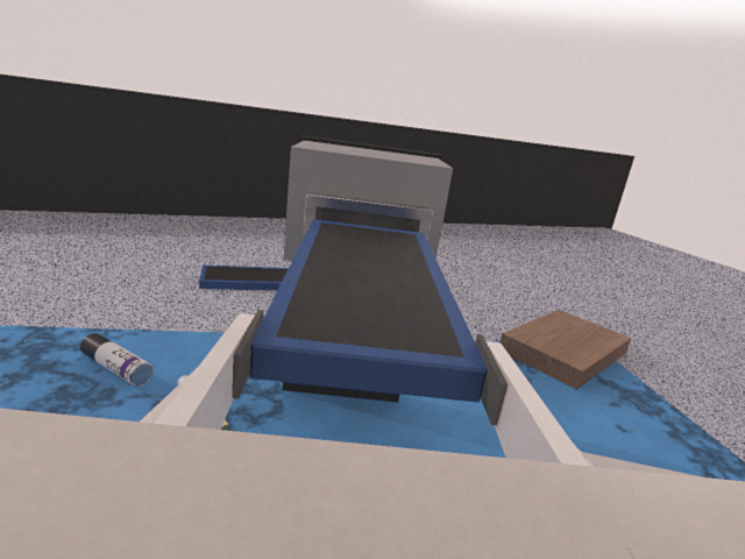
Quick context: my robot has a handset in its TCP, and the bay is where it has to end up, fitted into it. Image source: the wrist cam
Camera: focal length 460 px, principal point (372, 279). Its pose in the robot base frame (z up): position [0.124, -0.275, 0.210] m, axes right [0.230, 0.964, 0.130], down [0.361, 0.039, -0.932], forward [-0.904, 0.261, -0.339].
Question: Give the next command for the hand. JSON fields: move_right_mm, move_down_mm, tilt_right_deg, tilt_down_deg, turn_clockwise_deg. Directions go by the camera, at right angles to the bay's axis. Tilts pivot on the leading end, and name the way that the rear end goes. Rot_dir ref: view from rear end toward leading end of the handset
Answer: {"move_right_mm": 0.0, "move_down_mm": 0.0, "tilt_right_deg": 0, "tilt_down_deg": 0, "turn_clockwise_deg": 0}

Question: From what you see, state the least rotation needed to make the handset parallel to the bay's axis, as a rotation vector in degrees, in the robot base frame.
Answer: [0, 0, 0]

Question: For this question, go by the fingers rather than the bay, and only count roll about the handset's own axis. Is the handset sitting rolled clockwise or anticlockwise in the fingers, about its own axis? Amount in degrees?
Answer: 0°

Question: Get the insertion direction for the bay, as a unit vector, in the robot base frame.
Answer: [-0.98, 0.22, 0.00]

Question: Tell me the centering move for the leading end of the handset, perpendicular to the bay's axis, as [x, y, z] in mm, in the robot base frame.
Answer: [0.0, 0.0, 0.0]
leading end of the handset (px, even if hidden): (367, 235)
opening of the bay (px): (367, 223)
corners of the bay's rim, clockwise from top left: (316, 206), (420, 219), (417, 240), (314, 227)
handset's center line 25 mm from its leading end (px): (367, 249)

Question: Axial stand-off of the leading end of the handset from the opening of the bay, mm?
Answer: Hard to tell when looking along the axis: about 17 to 43 mm. A side view would help.
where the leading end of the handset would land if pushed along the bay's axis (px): (367, 223)
